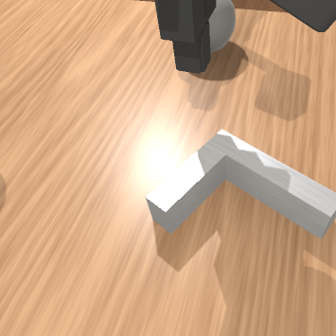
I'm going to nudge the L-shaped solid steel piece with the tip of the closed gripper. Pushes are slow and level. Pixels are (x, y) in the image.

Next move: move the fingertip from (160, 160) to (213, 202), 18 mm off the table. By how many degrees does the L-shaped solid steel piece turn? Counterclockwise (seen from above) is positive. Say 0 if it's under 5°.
29
